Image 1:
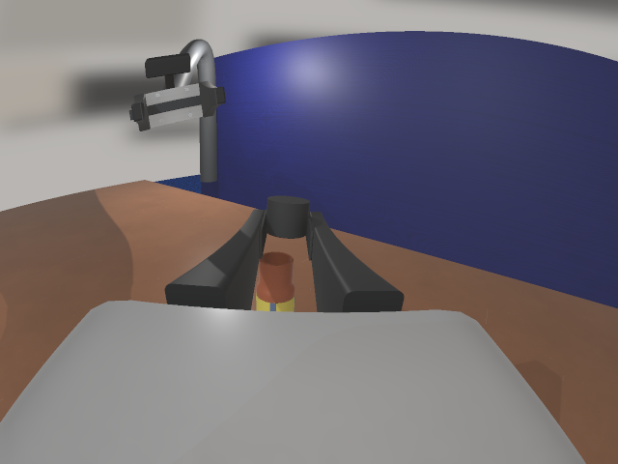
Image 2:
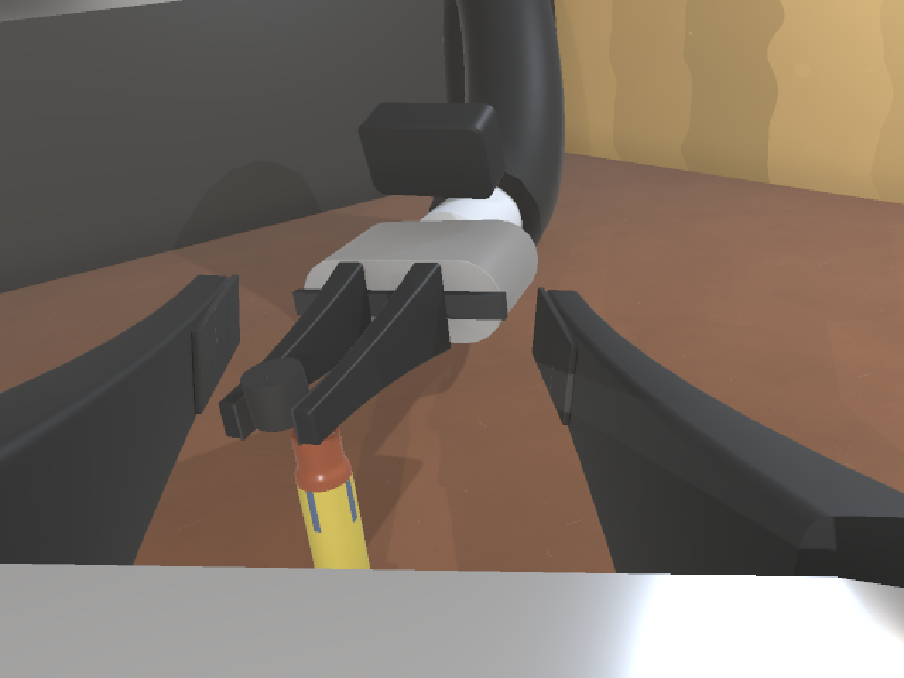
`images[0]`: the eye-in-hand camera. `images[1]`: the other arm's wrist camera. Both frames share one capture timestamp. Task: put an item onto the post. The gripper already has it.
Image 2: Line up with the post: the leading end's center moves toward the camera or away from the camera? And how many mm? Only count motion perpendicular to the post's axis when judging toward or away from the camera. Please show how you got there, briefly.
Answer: Image 2: leading end at (284, 415), post at (314, 429)
Image 1: leading end at (285, 232), post at (276, 258)
Let g be the gap along the axis, d the offset away from image 2's camera, and s the offset to the right in image 2
s ≈ -9.5 mm
In image 2 it looks 6.8 mm out along the axis: 0.89 g + 0.46 d + 0.01 s = 6.8
In image 1 it looks 13.8 mm out along the axis: 0.91 g - 0.35 d - 0.22 s = 13.8
Solving: g = 10.7 mm, d = -5.7 mm
=> away, 5.7 mm

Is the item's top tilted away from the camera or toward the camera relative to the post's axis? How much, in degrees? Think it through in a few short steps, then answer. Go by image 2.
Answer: Leading end at (284, 415)
10 mm back along its center line: (276, 391)
If it were straight, that would be at (278, 390)
The difference has a component of 0.2 px toward the camera
At about 1.18 px/mm, that's 0.2 / 1.18 = 0.2 mm
Its top leans asin(0.2 / 10) = 1° that way, so its leading end points away from the camera
=> toward, 1 deg

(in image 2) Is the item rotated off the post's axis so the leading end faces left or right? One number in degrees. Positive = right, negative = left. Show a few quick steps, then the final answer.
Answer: Leading end at (284, 415)
10 mm back along its center line: (276, 391)
If it were straight, that would be at (278, 390)
The difference has a component of 2.1 px left
At about 2.92 px/mm, that's 2.1 / 2.92 = 0.7 mm
Its top leans asin(0.7 / 10) = 4° that way, so its leading end points right
=> 4

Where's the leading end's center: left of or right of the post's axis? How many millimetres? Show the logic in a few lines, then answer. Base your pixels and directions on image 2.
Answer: Leading end at (284, 415), post at (314, 429)
Gap along the axis ≈ 10.7 mm
Pushed straight on, it lands at (290, 442)
Its miss has a component of 26.5 px left
Scale that way ≈ 2.8 px/mm
Offset = 26.5 / 2.8 = 9.5 mm
=> left, 9.5 mm
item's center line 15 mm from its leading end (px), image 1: (288, 204)
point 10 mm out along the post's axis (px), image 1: (276, 240)
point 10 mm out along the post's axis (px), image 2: (309, 405)
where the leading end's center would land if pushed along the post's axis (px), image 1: (285, 251)
